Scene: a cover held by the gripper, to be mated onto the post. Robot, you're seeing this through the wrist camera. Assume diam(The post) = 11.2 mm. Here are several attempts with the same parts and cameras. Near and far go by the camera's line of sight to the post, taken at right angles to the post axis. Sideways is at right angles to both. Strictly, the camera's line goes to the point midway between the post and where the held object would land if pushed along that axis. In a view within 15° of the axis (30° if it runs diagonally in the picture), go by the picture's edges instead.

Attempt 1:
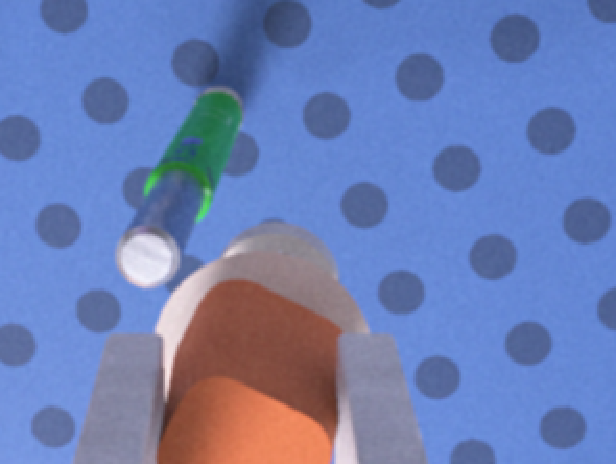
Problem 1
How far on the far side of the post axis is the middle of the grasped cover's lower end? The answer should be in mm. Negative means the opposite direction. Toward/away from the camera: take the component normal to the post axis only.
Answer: -7.5
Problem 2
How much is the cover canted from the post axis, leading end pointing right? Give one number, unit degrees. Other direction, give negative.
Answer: +1
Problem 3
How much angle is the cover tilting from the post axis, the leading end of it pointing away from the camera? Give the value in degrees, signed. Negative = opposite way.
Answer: +5
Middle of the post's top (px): (146,258)

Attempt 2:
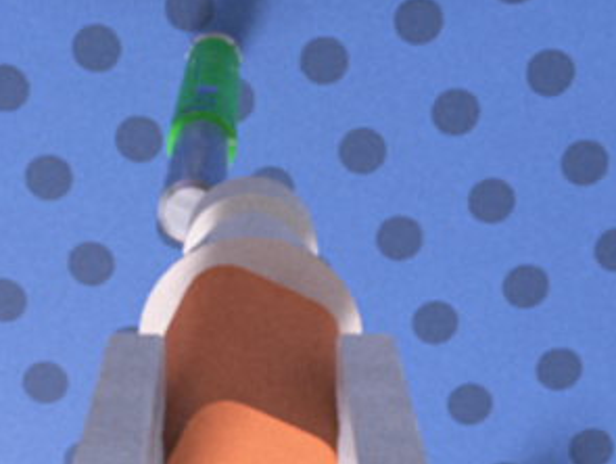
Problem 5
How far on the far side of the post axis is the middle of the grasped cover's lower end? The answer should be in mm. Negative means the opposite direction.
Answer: +0.1
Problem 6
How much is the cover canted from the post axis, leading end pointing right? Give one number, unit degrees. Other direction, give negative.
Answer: 0
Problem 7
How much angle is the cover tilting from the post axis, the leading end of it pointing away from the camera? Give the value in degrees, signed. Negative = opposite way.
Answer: 0
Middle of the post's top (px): (191,213)

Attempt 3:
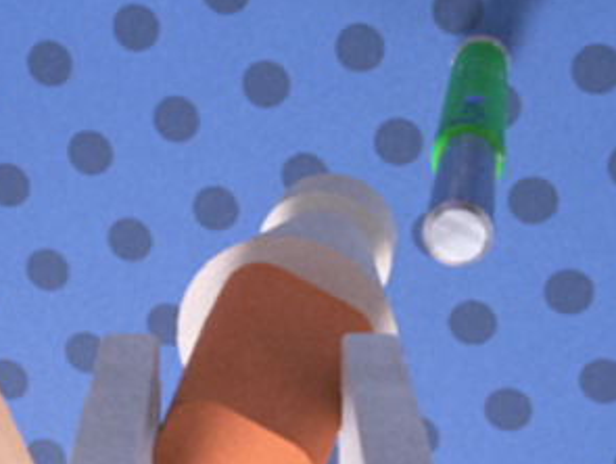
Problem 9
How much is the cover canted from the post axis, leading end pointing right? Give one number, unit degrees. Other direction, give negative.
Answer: 0
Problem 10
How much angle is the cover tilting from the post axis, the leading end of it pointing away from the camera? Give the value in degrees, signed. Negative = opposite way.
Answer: 0
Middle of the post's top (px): (457,235)

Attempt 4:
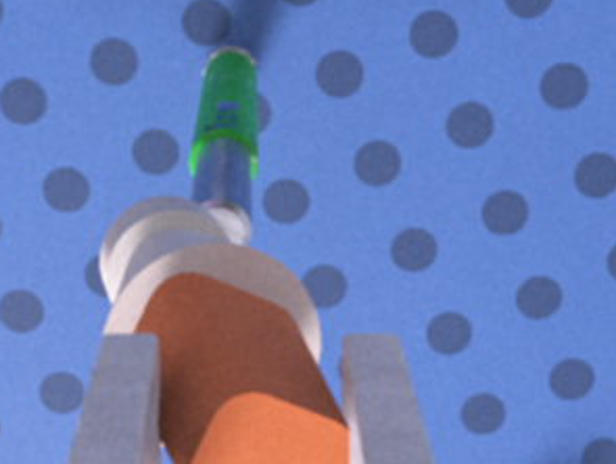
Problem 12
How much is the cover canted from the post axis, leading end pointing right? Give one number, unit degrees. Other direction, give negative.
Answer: -12
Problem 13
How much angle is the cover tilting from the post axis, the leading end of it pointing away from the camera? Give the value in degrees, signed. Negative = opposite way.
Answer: +4
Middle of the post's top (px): (218,233)

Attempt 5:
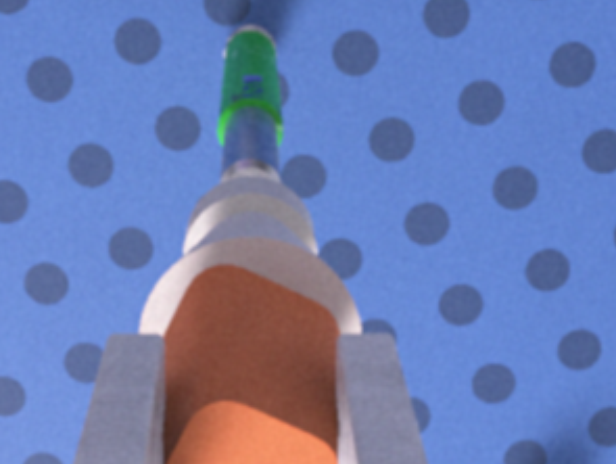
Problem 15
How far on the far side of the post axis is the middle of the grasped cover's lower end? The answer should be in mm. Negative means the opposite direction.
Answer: 0.0
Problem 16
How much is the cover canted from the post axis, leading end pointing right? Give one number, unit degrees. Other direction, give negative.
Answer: 0
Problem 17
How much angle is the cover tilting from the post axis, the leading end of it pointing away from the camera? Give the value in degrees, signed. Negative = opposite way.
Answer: 0
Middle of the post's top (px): (250,191)

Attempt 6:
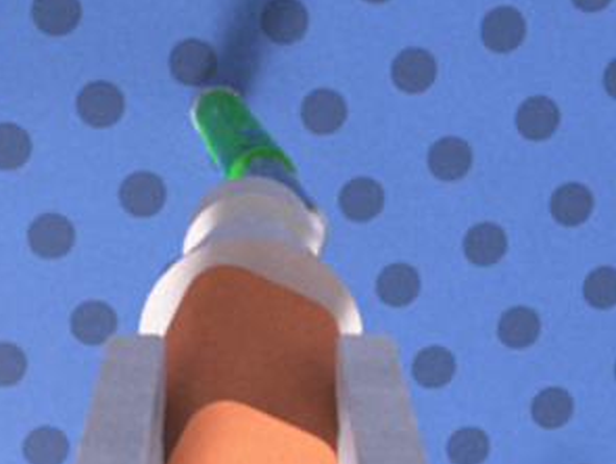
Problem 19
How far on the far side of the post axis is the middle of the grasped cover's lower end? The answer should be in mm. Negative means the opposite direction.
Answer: -7.3
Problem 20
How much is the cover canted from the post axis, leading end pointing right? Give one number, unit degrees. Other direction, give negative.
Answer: +8
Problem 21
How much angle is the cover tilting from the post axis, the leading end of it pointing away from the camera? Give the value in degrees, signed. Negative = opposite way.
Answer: 0
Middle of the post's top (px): (298,234)

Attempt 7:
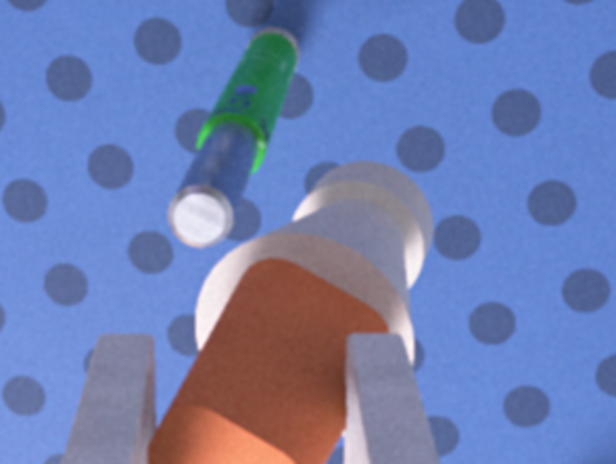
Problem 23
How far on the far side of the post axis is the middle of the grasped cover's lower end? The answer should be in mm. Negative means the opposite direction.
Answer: -11.2
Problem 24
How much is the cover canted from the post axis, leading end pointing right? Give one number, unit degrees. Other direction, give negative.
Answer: +10
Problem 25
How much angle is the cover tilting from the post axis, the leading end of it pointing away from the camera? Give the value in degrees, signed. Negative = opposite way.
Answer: -4
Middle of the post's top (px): (199,218)

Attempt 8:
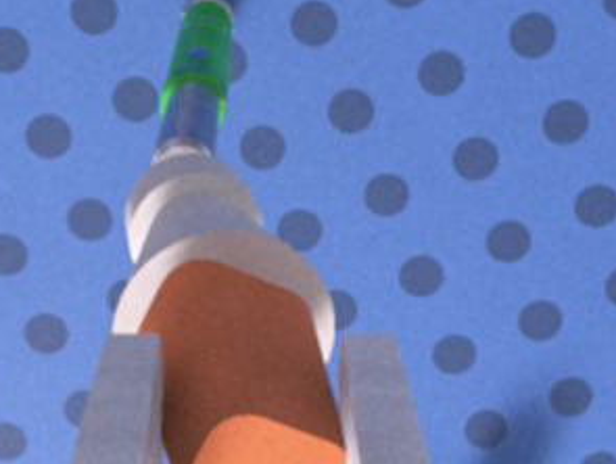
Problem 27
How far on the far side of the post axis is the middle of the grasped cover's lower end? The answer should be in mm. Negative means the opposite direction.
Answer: -1.1
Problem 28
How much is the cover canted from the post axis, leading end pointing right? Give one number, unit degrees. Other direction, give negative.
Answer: -9
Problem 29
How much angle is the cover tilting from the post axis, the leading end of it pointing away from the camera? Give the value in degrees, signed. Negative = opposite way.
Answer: -1
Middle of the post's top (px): (182,169)
